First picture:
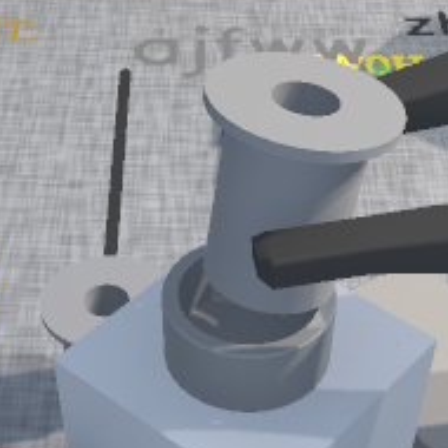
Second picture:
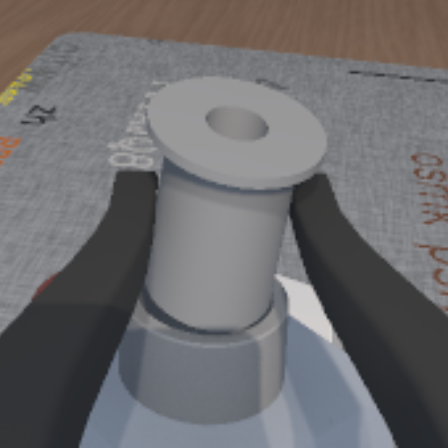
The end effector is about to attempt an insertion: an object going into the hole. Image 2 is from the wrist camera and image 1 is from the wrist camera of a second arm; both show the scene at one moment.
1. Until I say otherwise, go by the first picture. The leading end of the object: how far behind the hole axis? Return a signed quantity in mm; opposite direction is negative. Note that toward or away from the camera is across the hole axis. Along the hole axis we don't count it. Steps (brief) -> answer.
The first picture: leading end at (269, 272), hole at (249, 293)
The second picture: leading end at (207, 282), hole at (205, 292)
Let g be the gap along the axis, d the offset away from the first picture's camera, and s the offset to the right in the first picture
s ≈ 3.4 mm
In the first picture it looks 3.7 mm out along the axis: 0.73 g + 0.68 d - 0.01 s = 3.7
In the second picture it looks 0.3 mm across the axis (right is positive): 0.99 d - 0.17 s = 0.3
Solving: g = 4.3 mm, d = 0.9 mm
Answer: 0.9
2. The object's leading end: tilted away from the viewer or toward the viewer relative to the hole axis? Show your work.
If it were straight, the object would be seen about 48° from end-on
It's seen about 56° from end-on
Its upper end leans 56 - 48 = 8° away from the viewer, so its leading end points toward the viewer
Answer: toward
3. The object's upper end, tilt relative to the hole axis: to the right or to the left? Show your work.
Leading end at (269, 272)
30 mm back along its center line: (301, 117)
If it were straight, that would be at (277, 128)
The difference has a component of 24.0 px to the right
At about 6.36 px/mm, that's 24.0 / 6.36 = 3.8 mm
Its upper end leans asin(3.8 / 30) = 7° that way, so its leading end points to the left
Answer: right
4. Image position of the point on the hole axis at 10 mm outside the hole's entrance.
(250, 250)
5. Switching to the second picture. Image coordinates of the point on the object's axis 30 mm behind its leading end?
(234, 139)
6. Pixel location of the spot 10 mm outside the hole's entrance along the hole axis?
(208, 242)
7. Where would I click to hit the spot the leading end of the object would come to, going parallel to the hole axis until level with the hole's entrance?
(206, 303)
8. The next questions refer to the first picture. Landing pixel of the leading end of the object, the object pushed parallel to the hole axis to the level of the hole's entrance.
(268, 290)
